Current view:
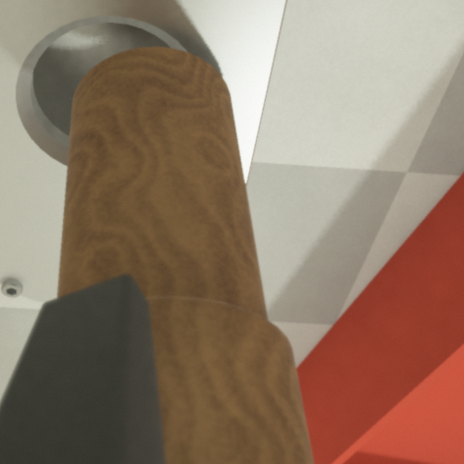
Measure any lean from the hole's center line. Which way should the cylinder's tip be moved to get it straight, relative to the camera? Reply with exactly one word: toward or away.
away
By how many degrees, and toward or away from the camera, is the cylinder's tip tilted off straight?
8 degrees, toward the camera.
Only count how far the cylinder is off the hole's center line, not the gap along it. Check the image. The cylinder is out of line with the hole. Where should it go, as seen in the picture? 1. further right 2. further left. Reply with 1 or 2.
2
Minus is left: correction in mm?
-6 mm
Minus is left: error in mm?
6 mm
